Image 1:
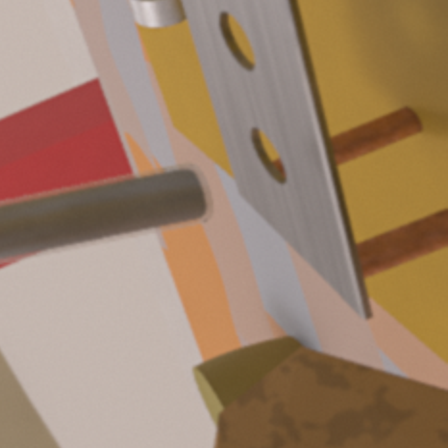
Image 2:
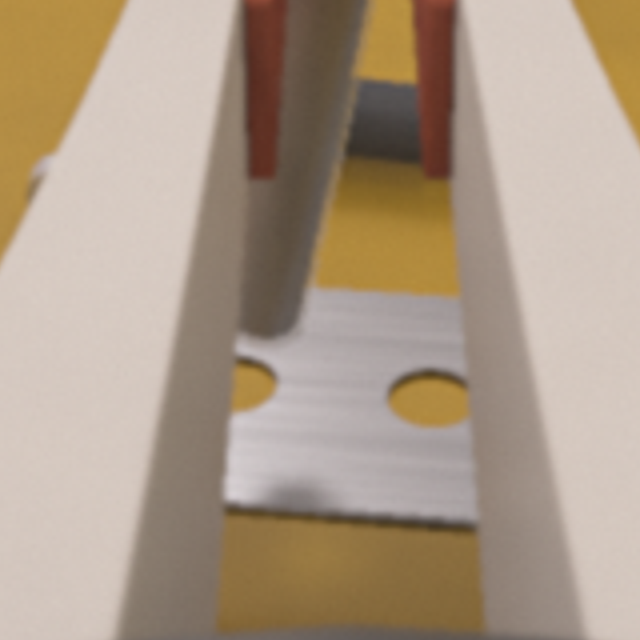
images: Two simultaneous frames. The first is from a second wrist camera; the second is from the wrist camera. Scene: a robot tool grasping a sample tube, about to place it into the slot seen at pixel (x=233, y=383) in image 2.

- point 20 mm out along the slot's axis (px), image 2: (228, 227)
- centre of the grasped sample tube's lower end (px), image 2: (258, 324)
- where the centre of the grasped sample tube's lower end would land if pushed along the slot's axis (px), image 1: (288, 156)
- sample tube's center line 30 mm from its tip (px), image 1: (6, 231)

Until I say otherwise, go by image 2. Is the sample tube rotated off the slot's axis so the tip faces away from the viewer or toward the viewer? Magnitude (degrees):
toward, 1°

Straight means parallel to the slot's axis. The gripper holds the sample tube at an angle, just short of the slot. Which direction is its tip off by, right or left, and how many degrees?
Left, 11 degrees

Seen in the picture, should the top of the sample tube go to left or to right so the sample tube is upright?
left
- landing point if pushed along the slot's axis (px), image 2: (261, 431)
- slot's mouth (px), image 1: (268, 155)

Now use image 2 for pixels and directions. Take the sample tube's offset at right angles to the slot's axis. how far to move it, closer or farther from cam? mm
farther, 8 mm

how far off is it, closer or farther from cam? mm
closer, 8 mm

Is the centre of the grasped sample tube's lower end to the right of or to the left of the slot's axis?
right
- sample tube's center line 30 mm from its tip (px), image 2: (313, 65)
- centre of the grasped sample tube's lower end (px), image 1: (201, 191)

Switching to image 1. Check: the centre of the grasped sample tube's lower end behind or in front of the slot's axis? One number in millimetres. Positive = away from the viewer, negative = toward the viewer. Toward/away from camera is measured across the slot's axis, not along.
-8

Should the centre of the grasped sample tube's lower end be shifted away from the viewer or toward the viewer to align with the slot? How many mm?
away, 8 mm
